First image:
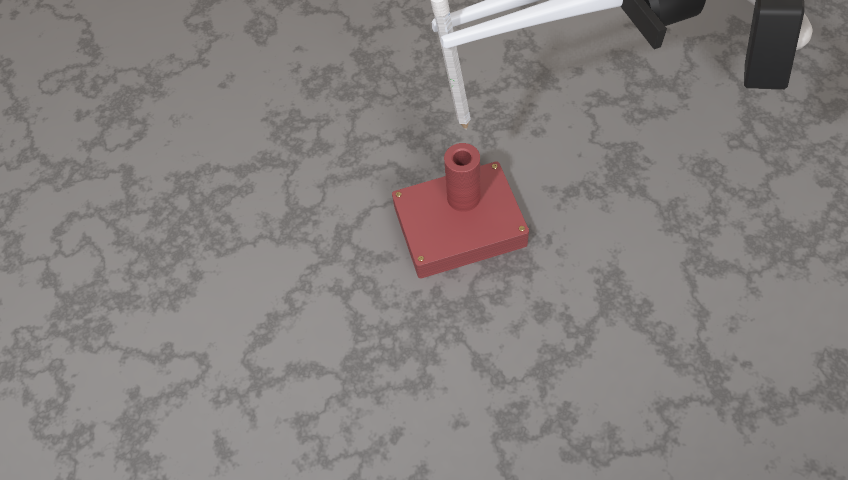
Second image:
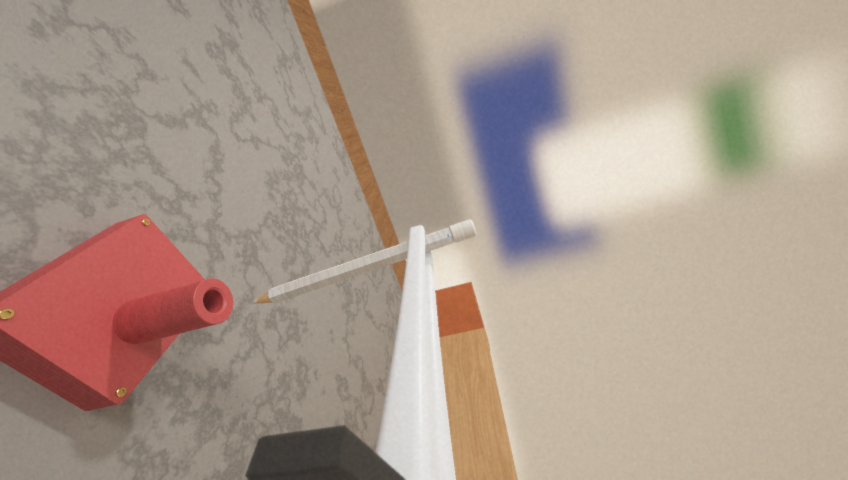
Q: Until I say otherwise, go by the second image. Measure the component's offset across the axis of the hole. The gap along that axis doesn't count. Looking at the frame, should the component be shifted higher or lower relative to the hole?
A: Higher

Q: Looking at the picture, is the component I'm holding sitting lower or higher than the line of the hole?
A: lower

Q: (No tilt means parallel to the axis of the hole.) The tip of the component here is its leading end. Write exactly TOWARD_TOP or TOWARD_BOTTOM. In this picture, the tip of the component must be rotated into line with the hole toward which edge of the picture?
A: TOWARD_TOP

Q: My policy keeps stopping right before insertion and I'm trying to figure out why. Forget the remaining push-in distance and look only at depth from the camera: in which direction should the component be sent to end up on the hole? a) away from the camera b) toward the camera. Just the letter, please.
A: a

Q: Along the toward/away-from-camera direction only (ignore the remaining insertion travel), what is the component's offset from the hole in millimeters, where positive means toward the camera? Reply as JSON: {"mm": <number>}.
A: {"mm": 1.9}

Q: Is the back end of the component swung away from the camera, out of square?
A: Yes

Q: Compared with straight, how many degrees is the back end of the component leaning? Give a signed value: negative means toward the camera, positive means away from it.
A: +5°

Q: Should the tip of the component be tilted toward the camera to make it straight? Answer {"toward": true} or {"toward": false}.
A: {"toward": false}
